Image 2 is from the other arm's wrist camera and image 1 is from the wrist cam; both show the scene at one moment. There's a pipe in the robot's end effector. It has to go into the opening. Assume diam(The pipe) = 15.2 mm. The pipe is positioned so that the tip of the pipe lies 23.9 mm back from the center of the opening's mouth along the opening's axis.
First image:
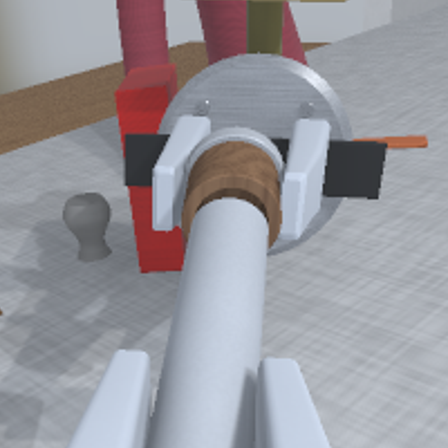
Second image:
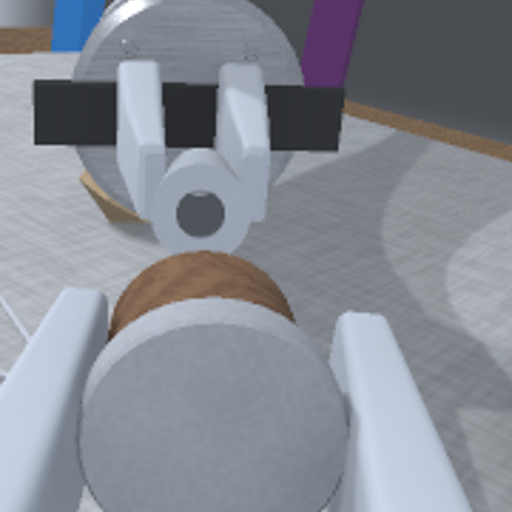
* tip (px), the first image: [229, 231]
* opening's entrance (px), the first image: [230, 222]
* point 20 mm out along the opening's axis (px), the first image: [228, 266]
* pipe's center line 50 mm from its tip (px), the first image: [201, 434]
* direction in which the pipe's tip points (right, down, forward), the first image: [0.18, -0.72, 0.67]
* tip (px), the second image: [200, 214]
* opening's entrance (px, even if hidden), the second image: [201, 338]
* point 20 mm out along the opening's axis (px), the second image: [195, 286]
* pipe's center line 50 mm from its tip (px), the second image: [199, 186]
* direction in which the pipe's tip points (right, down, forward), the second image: [-0.06, 0.20, -0.98]
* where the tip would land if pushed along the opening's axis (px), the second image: [208, 262]
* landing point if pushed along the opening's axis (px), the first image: [232, 181]
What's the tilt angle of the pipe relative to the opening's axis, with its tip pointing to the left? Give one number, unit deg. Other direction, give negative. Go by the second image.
1
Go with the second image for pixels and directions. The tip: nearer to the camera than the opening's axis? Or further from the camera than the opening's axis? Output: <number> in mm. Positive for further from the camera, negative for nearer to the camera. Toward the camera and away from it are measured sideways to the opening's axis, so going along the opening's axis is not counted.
-10.1
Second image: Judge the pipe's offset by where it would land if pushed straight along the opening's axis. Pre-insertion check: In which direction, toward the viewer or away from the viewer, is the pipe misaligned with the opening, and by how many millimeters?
Toward the viewer, 10.1 mm
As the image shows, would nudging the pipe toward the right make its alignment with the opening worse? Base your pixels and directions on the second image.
Yes
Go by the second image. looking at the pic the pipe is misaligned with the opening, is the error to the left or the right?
to the right
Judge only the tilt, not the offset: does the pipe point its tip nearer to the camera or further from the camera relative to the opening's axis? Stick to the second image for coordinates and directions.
nearer
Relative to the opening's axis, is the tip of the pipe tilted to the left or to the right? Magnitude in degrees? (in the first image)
right, 3 deg
